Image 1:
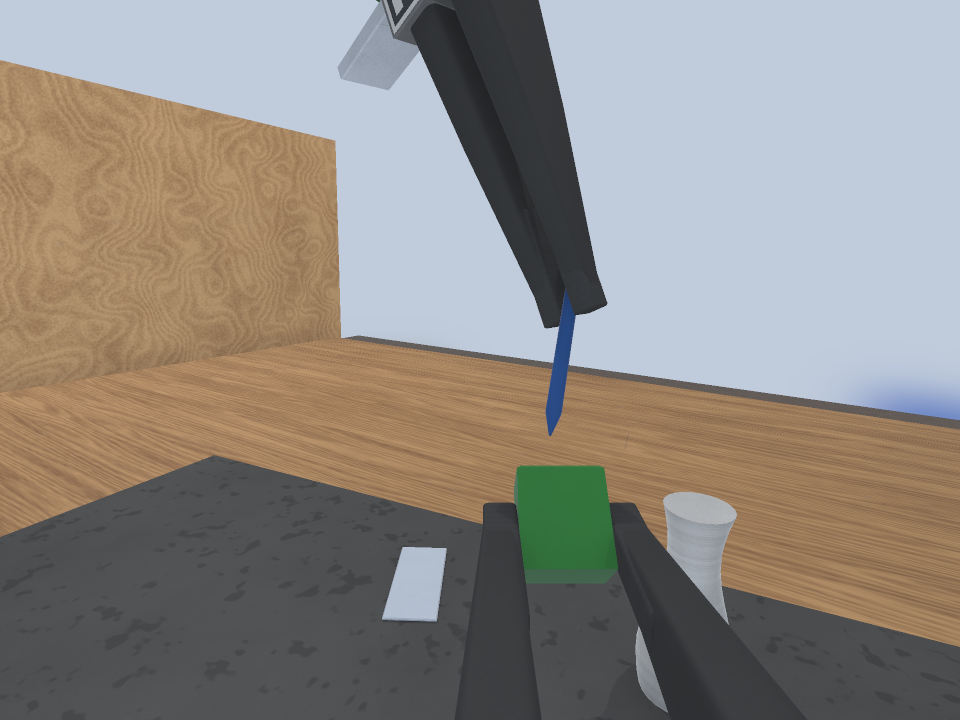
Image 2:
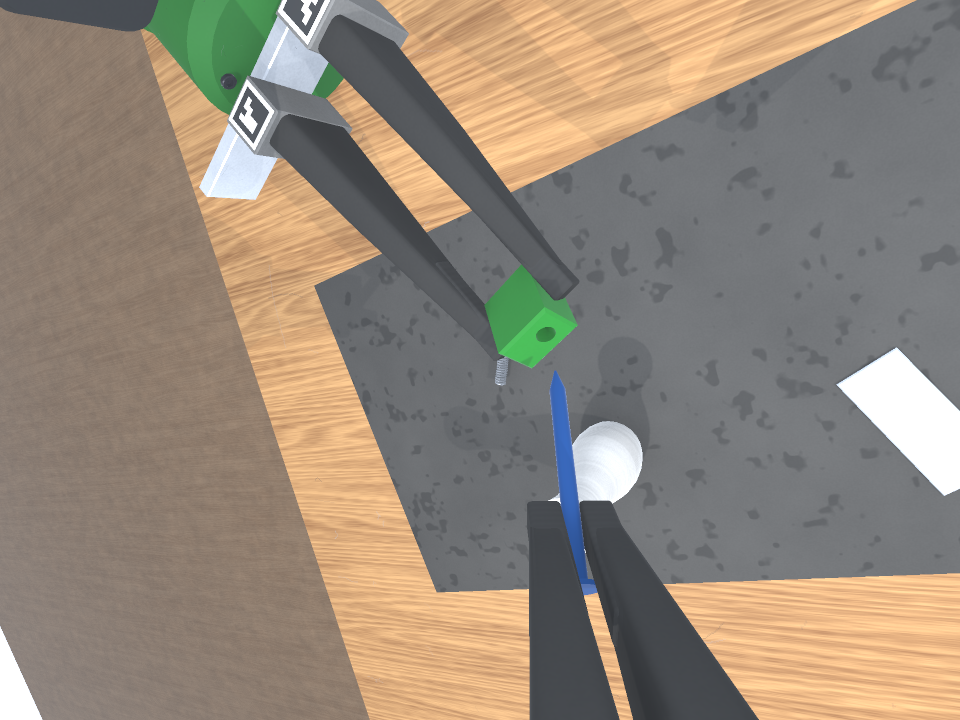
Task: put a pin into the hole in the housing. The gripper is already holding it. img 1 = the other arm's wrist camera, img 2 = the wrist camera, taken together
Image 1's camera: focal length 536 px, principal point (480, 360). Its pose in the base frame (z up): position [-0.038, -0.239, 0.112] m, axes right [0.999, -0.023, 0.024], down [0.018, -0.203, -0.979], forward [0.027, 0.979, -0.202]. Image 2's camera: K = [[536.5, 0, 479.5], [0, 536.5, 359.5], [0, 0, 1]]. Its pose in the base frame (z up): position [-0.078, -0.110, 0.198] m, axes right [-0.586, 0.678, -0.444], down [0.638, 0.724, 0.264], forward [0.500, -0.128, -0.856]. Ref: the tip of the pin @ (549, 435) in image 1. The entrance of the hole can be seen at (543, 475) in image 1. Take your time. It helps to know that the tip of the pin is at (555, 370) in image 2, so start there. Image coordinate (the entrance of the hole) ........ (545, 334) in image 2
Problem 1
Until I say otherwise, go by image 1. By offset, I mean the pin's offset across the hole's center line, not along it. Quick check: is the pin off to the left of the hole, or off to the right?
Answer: It's off to the right.
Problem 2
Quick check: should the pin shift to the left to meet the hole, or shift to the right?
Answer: It should shift to the left.
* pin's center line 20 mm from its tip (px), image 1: (560, 367)
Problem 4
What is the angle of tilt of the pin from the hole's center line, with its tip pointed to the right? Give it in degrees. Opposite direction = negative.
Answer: -12
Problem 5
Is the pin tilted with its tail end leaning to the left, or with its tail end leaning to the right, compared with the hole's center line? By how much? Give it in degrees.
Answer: right, 12°
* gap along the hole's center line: 11.2 mm
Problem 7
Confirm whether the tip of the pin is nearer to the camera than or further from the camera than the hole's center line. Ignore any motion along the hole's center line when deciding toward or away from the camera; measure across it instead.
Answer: further
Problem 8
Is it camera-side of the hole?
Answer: No.
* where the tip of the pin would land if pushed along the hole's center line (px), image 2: (544, 342)
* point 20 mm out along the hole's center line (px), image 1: (538, 401)
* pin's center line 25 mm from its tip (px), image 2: (564, 455)
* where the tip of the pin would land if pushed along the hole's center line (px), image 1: (553, 478)
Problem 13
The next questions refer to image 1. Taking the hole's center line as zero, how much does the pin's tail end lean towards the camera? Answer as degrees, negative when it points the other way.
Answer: 2
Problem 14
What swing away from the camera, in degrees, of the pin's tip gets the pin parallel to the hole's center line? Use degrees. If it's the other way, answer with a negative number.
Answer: -2
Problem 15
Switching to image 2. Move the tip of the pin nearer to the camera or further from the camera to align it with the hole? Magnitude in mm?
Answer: nearer, 2.8 mm
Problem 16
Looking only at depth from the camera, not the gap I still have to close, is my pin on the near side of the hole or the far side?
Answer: It's on the far side.
